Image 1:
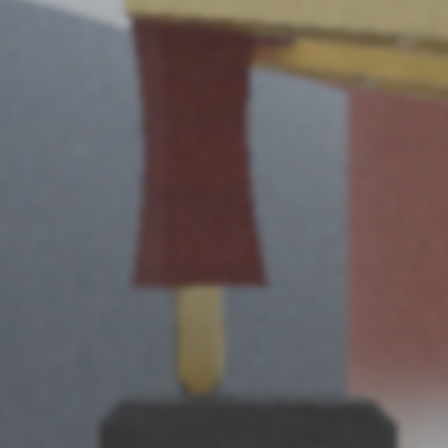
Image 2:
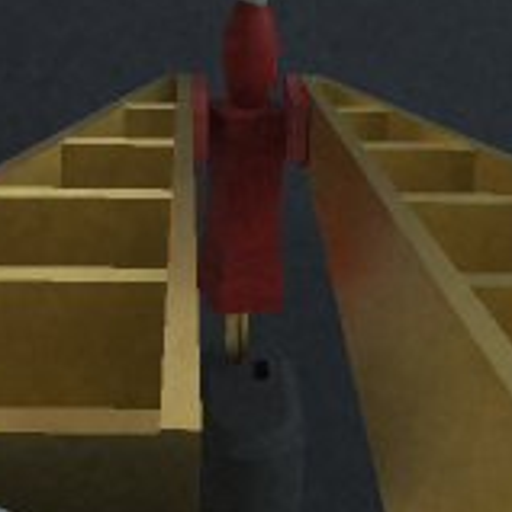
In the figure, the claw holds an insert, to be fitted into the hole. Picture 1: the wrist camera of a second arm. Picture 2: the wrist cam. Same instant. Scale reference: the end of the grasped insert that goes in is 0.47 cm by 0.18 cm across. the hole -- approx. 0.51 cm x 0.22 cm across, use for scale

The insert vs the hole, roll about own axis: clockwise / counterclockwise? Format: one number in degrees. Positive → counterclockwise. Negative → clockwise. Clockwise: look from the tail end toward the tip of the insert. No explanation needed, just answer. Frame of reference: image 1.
18

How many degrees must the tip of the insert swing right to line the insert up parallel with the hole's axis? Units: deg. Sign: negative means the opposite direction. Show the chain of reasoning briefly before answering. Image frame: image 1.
Tip at [199, 394]
30 mm back along its center line: [193, 69]
If it were straight, that would be at [201, 69]
The difference has a component of 8.2 px left
At about 10.87 px/mm, that's 8.2 / 10.87 = 0.8 mm
Its tail end leans asin(0.8 / 30) = 2° that way, so its tip points right
Answer: -2

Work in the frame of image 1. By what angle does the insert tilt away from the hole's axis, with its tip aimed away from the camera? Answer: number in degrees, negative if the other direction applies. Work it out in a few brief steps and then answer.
If it were straight, the insert would be seen about 85° from end-on
It's seen about 86° from end-on
Its tail end leans 86 - 85 = 1° away from the camera, so its tip points towards the camera
Answer: -1

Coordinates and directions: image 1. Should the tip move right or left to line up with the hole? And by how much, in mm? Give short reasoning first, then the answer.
Tip at [199, 394], hole at [215, 396]
Gap along the axis ≈ 0.5 mm
Pushed straight in, it lands at [199, 399]
Its miss has a component of 15.5 px left
Scale that way ≈ 10.48 px/mm
Offset = 15.5 / 10.48 = 1.5 mm
Answer: 1.5 mm right

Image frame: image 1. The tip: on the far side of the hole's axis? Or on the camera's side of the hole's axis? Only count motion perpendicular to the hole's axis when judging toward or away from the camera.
Camera's side

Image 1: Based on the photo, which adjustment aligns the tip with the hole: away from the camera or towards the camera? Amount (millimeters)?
3.5 mm away

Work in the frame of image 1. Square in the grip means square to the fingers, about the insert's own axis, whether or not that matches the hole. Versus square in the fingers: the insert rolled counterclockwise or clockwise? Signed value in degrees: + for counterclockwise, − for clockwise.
18

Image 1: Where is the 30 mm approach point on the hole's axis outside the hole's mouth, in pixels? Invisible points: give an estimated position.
[217, 80]

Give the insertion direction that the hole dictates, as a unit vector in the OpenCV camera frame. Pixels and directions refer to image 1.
[0.00, 0.99, 0.11]

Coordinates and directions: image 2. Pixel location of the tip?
[235, 360]

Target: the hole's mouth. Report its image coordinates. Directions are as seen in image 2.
[260, 369]

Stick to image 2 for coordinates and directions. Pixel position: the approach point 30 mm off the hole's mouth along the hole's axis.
[268, 171]

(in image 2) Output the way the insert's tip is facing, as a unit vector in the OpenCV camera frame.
[-0.03, 0.98, 0.17]

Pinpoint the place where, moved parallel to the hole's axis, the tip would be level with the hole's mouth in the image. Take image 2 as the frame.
[235, 363]

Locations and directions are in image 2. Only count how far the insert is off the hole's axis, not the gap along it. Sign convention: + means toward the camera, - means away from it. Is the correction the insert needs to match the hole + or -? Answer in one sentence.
The correction is +.

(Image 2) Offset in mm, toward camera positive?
-1.2 mm
